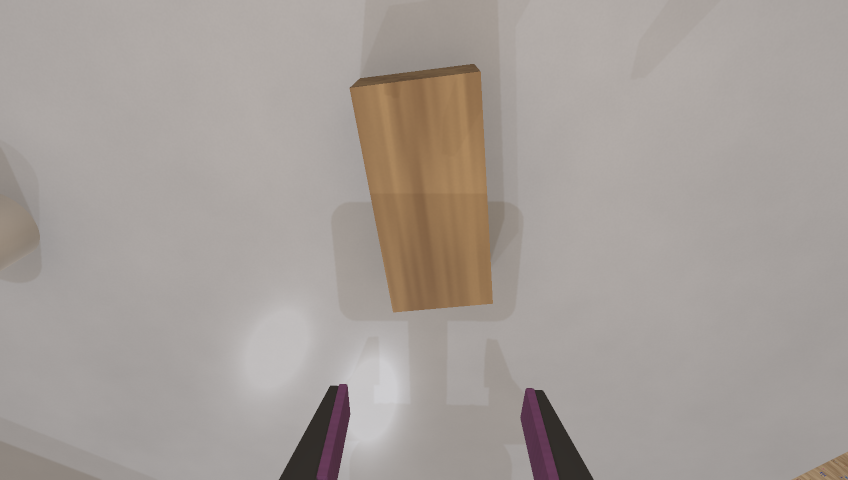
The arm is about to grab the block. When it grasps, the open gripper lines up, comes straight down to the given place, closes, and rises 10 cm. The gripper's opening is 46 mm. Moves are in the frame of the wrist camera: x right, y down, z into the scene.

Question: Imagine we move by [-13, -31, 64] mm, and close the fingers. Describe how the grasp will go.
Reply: A finger hits the block on the way in.
